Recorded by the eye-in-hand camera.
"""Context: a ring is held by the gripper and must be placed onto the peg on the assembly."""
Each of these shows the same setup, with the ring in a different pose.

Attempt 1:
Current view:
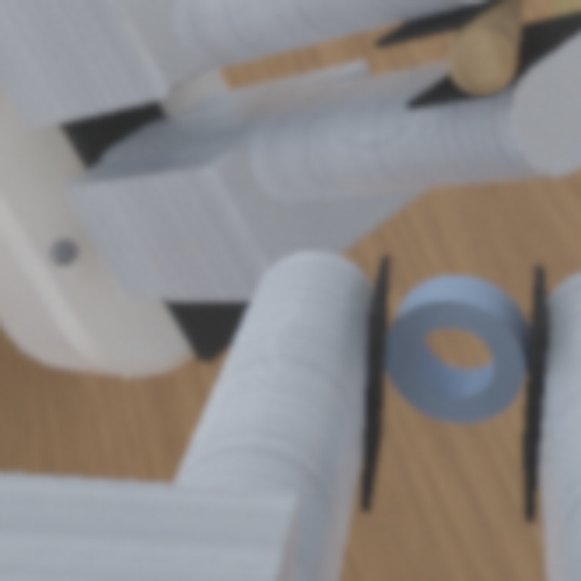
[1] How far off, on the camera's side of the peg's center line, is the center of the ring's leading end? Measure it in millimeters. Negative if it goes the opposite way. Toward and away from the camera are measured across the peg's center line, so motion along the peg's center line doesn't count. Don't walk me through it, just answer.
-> -28.3
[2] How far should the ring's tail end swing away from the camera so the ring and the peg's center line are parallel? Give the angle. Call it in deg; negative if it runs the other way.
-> -7
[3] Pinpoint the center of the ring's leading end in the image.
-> (463, 335)

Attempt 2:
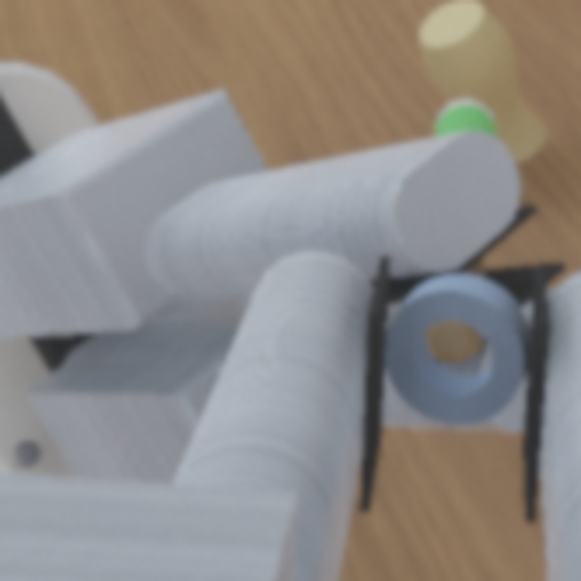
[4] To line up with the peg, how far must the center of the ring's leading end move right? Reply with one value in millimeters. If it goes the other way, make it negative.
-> -1.4
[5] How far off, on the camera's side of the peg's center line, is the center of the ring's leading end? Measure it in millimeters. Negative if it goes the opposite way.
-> 3.3
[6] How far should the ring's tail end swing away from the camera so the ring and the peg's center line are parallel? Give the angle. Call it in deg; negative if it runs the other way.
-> 0
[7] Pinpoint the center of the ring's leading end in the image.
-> (464, 339)

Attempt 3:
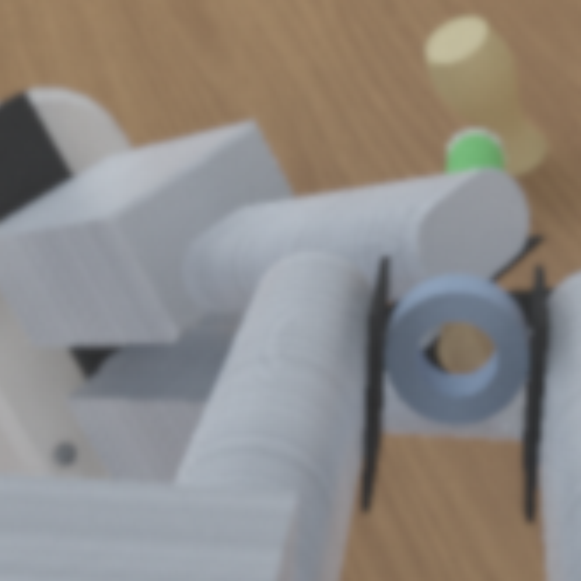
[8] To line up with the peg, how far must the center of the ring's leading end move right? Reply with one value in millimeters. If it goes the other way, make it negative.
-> 1.3
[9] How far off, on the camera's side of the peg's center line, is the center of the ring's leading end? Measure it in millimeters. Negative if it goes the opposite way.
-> 13.4
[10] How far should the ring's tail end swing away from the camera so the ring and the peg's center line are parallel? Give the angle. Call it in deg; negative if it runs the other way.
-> 0
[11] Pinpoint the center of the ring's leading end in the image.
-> (458, 339)

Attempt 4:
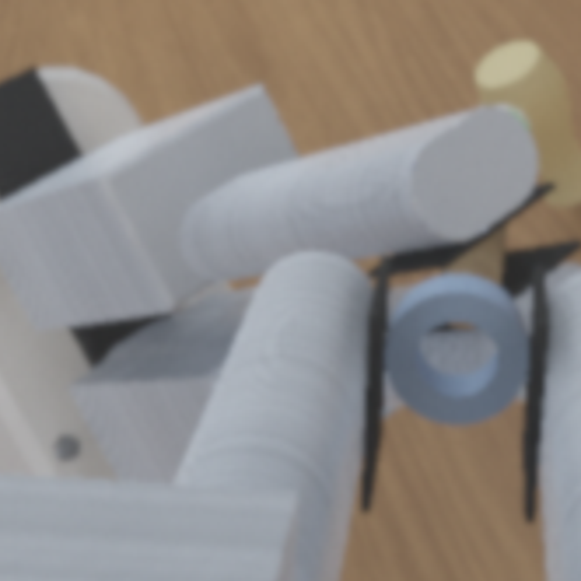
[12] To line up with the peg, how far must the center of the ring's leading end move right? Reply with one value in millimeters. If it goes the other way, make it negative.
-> -0.1
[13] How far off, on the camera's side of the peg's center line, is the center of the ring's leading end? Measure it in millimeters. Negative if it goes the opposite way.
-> 0.1
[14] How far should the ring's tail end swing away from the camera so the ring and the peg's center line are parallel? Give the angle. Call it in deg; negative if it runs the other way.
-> -2
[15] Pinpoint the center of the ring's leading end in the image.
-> (458, 339)
